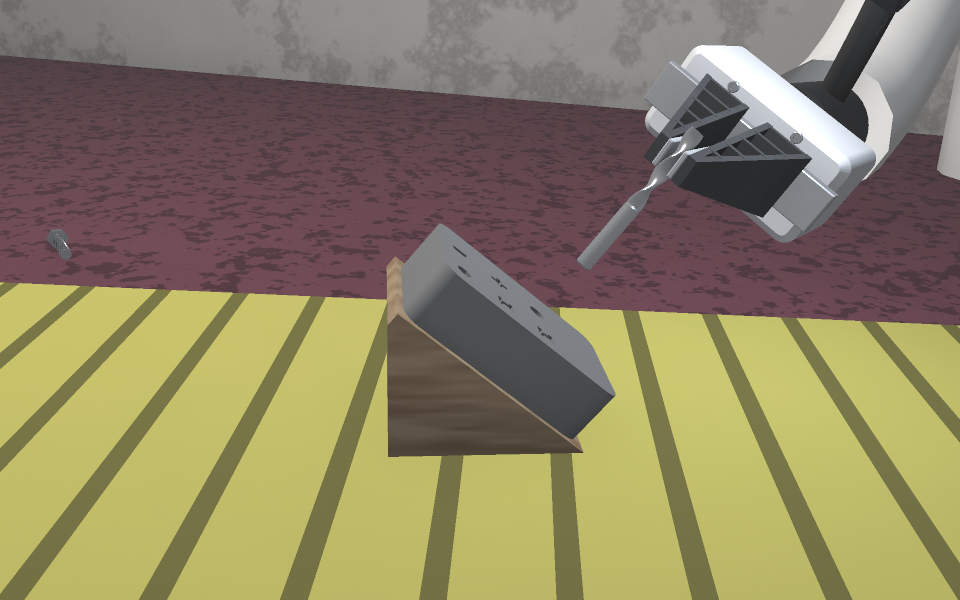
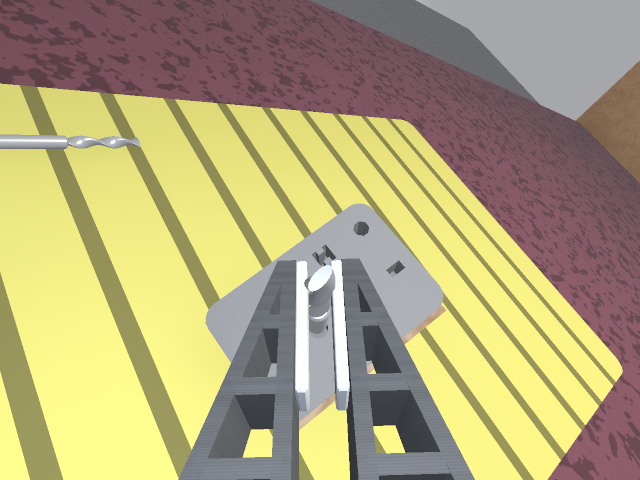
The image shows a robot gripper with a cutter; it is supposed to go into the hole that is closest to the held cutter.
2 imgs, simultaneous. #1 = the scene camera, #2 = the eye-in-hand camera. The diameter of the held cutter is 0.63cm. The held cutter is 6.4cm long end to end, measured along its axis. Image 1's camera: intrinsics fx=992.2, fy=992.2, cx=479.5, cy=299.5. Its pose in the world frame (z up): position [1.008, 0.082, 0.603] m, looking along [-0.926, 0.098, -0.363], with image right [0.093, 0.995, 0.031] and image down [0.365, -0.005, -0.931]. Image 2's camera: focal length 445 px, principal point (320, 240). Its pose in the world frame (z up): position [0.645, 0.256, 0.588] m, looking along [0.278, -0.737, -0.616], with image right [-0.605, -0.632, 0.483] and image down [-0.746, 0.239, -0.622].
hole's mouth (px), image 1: (537, 313)
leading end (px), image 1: (582, 265)
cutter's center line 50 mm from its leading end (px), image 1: (671, 161)
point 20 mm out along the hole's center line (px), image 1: (573, 274)
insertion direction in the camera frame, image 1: [-0.65, 0.72, 0.22]
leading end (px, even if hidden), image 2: (316, 324)
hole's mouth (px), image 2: (318, 328)
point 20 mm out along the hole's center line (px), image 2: (316, 320)
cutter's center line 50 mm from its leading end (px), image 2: (319, 293)
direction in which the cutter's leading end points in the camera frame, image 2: [-0.02, 0.32, 0.95]
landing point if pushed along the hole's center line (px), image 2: (318, 334)
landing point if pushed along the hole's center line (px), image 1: (538, 312)
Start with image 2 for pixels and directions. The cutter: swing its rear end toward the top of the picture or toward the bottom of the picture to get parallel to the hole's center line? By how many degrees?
up, 1 degree
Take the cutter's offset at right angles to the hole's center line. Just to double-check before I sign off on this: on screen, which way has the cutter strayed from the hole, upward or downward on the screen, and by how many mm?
Downward, 2 mm
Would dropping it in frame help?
No
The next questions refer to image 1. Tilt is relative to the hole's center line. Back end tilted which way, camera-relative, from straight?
Away from the camera.
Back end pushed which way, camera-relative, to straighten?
Toward the camera.
